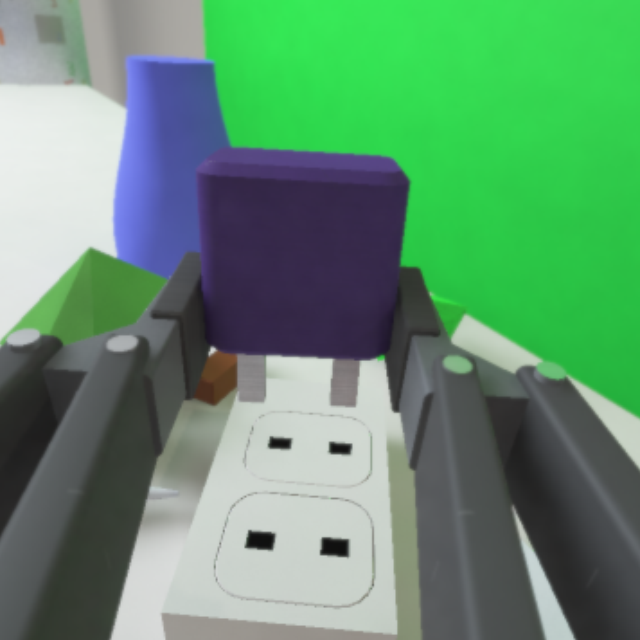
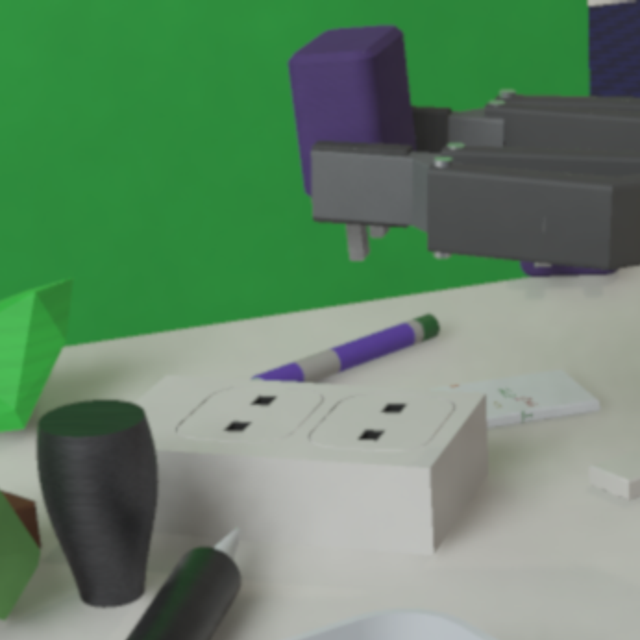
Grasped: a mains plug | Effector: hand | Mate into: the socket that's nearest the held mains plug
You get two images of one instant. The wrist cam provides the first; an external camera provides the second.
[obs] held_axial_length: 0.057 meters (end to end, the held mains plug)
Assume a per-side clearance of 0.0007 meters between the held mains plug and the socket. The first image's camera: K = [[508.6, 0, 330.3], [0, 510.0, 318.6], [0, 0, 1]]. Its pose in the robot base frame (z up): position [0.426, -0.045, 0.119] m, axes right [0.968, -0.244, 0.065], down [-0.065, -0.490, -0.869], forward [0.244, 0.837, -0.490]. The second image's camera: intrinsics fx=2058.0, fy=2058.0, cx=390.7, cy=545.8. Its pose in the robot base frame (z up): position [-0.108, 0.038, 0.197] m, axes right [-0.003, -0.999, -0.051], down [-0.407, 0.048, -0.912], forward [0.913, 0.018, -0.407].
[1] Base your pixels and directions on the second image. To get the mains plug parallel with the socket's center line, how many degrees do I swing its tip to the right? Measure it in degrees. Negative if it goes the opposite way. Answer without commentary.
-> -3.5
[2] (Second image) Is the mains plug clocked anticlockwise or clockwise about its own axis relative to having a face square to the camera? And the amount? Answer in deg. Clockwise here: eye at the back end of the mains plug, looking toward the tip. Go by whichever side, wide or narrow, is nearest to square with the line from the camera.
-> Clockwise, 16.6°
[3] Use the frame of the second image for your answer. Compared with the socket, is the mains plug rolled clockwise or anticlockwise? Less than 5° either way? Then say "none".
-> none
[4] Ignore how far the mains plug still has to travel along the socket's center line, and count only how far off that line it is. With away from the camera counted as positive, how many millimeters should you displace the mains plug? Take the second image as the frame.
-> 1.7 mm
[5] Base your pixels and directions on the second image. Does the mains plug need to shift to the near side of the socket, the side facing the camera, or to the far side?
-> far
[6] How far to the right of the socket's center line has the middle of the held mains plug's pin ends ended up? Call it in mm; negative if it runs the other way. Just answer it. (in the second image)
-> -0.7
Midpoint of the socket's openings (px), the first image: (297, 543)
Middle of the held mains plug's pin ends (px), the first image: (297, 401)
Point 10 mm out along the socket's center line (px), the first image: (299, 520)
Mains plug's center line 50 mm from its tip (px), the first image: (304, 194)
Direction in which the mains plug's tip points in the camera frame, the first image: [-0.06, 0.90, 0.44]
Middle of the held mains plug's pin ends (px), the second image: (370, 246)
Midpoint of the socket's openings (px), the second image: (382, 421)
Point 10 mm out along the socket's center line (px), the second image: (381, 388)
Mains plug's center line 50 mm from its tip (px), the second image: (348, 65)
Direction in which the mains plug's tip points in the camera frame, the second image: [0.11, 0.91, 0.40]
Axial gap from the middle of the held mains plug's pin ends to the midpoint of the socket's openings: 52.6 mm
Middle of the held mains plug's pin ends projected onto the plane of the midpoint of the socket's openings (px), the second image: (380, 423)
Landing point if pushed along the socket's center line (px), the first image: (291, 542)
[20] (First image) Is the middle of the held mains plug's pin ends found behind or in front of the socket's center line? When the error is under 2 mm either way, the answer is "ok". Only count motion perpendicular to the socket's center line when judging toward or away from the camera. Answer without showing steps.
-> ok
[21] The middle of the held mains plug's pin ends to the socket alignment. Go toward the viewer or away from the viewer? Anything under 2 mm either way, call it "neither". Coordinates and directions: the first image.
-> neither
